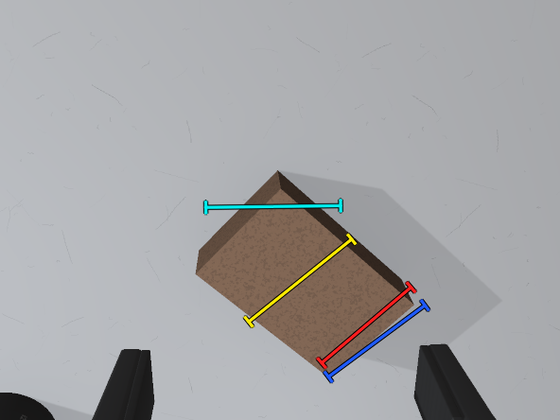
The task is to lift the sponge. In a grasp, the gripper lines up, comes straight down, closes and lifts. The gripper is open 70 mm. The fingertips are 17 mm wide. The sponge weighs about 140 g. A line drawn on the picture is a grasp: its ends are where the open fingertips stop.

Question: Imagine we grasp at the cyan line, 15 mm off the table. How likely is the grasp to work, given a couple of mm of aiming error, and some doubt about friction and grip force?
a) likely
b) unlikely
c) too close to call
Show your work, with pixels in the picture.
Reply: Open fingertips: (205, 207) and (340, 205)
Way in: clear.
The fingers overlap it by 13 mm from their tips.
They meet a corner or a slope.
That's too steep for friction to hold.
Answer: b
